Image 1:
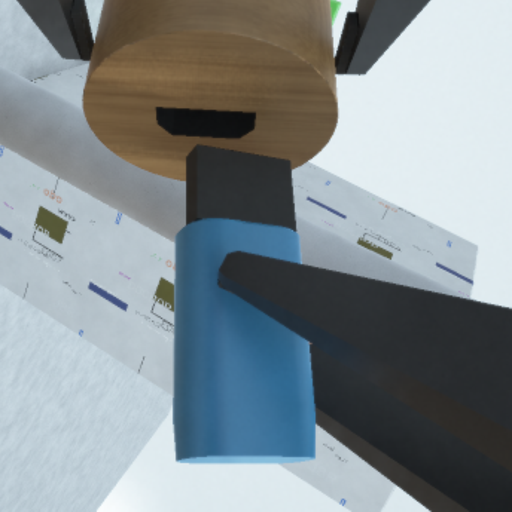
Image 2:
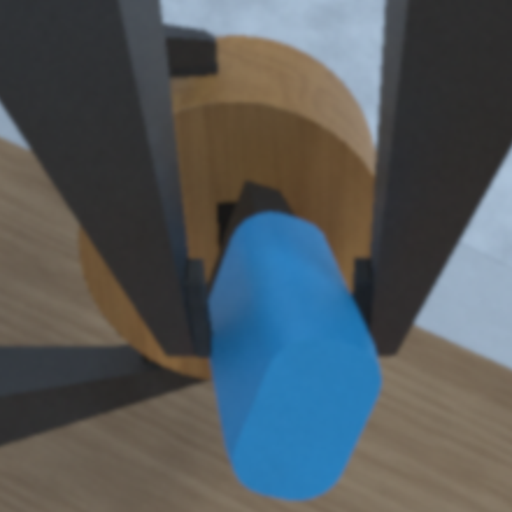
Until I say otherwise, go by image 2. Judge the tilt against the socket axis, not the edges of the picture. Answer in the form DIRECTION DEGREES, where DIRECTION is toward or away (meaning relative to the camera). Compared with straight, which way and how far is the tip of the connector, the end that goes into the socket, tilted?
away 4.6

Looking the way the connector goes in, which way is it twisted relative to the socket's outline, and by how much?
Clockwise, 21.8°

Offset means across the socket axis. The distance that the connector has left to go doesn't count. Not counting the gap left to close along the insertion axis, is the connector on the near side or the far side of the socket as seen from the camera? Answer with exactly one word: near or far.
near

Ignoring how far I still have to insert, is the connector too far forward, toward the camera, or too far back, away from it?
It's too far forward.

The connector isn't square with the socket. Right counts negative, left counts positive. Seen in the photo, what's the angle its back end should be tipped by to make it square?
6.9°

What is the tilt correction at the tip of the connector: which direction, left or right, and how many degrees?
Right, 6.9°

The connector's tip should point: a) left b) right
b

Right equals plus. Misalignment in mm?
0.6 mm

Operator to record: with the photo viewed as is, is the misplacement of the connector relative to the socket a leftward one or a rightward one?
Rightward

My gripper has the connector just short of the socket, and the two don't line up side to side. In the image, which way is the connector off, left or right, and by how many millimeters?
Right, 0.6 mm
